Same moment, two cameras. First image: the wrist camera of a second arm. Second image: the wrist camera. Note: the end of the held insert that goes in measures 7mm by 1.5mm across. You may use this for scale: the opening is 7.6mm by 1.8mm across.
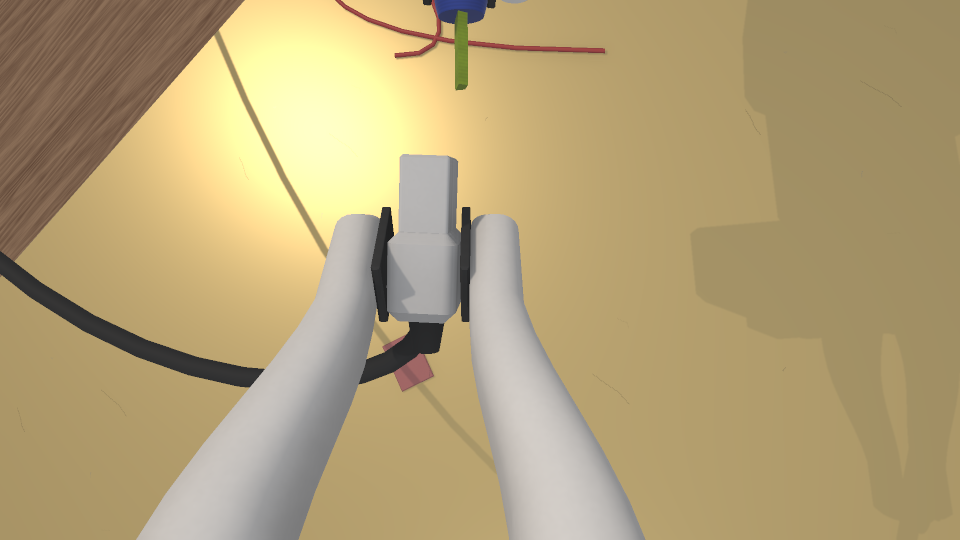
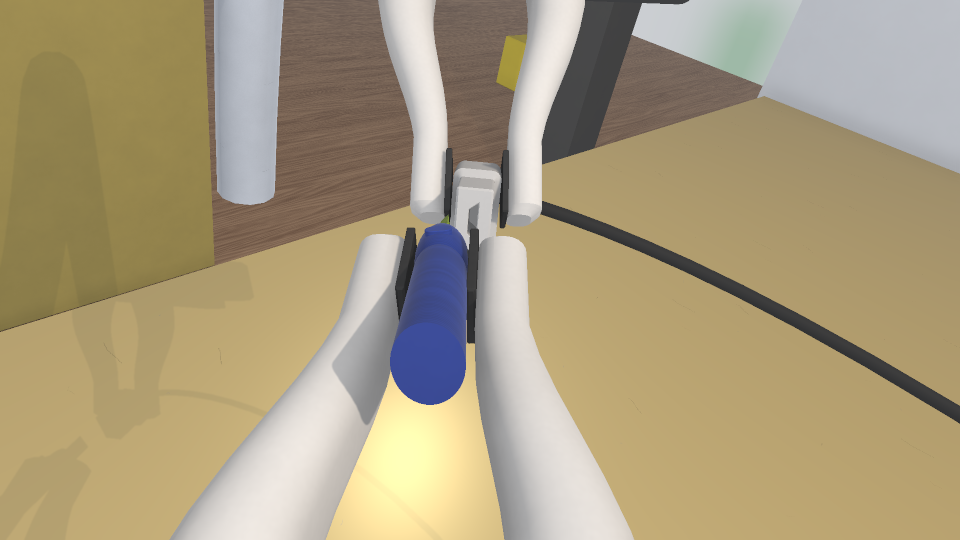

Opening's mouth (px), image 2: (472,222)
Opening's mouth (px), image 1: (430,156)

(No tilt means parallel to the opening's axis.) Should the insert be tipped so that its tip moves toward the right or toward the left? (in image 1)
Its tip should move toward the left.

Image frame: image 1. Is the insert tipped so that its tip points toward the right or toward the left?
Its tip points toward the right.
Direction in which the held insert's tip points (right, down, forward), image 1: [0.01, 0.99, 0.14]
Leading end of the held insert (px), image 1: (461,87)
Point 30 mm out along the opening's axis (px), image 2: (464,272)
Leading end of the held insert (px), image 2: (446,232)

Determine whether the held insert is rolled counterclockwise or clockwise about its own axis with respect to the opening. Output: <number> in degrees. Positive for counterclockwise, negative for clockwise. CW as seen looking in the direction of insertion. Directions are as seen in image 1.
9

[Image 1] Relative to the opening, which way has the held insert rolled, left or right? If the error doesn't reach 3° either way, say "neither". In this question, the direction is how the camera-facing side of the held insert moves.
Right
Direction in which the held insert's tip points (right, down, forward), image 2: [-0.01, -0.33, 0.95]
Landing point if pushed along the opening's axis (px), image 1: (459,157)
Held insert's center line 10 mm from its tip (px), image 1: (461,16)
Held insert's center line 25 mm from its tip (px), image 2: (439,280)

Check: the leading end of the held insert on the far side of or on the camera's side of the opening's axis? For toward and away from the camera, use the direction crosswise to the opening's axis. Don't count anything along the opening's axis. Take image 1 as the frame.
Camera's side

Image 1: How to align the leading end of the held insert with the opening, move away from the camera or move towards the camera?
Away
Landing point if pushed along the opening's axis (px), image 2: (450,218)
